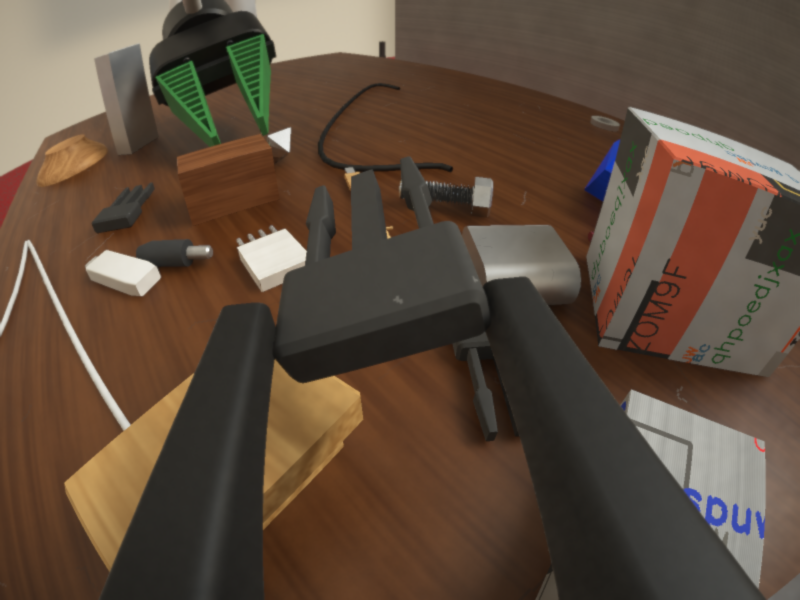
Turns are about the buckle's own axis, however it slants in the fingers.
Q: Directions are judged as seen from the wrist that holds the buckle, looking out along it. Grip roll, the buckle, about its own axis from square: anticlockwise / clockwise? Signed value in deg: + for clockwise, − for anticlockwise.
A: -15
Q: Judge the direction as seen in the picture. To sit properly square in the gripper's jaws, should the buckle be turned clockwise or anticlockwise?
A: clockwise
